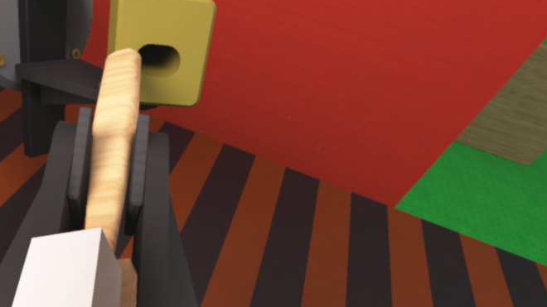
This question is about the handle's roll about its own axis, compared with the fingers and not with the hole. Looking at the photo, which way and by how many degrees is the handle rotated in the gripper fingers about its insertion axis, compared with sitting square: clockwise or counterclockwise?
counterclockwise, 21°

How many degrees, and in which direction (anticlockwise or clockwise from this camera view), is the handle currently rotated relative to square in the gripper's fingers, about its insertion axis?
21°, anticlockwise

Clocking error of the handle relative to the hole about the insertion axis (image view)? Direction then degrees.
CCW 21 deg

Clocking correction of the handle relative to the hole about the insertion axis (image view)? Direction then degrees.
CW 21 deg

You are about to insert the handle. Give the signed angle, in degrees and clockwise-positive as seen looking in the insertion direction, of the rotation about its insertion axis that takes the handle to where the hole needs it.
+21°

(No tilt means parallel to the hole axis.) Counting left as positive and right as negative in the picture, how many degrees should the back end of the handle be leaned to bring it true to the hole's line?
-8°

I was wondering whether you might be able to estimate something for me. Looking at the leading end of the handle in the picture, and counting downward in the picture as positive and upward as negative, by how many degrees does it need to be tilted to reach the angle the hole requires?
+12°

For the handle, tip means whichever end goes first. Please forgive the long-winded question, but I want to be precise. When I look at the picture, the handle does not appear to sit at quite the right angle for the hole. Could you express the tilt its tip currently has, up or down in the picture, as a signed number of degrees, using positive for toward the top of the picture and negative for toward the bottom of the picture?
+12°

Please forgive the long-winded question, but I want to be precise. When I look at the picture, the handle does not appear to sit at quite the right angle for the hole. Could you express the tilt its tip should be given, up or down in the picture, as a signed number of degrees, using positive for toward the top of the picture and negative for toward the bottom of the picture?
-12°

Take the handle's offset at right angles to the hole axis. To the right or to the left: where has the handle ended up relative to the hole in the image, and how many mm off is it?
To the left, 9.7 mm

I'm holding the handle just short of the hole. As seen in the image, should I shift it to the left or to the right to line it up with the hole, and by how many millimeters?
To the right, 9.7 mm

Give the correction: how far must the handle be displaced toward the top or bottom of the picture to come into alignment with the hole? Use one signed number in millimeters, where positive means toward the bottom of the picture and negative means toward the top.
+1.9 mm

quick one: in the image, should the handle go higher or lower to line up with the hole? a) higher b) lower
b
